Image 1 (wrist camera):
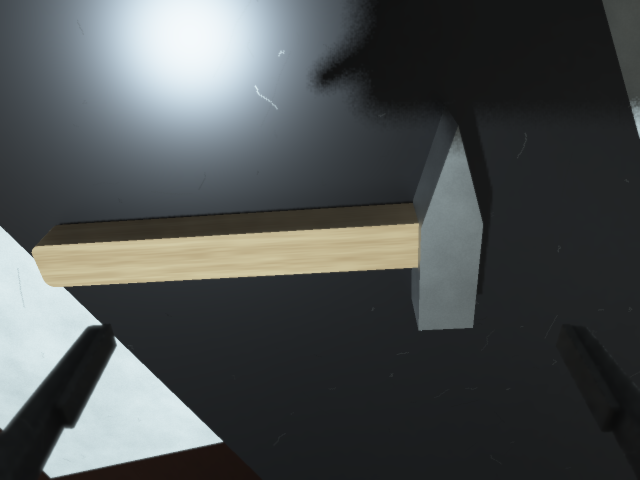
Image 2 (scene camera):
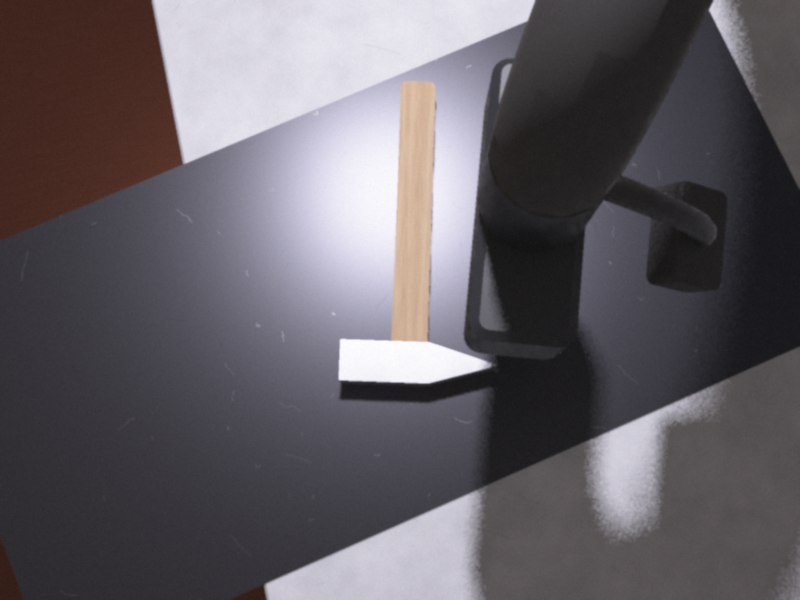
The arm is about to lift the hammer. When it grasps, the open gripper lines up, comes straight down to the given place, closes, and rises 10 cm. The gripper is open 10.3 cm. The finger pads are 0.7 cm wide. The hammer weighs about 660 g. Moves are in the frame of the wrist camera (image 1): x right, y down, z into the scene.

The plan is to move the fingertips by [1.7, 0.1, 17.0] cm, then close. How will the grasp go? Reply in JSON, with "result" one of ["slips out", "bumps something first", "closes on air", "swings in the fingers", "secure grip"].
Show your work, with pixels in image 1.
Open fingertips: [264, 281] and [446, 281]
Their height above the table: 0.6 cm
Way in: a finger hits the hammer at [458, 301].
Answer: {"result": "bumps something first"}
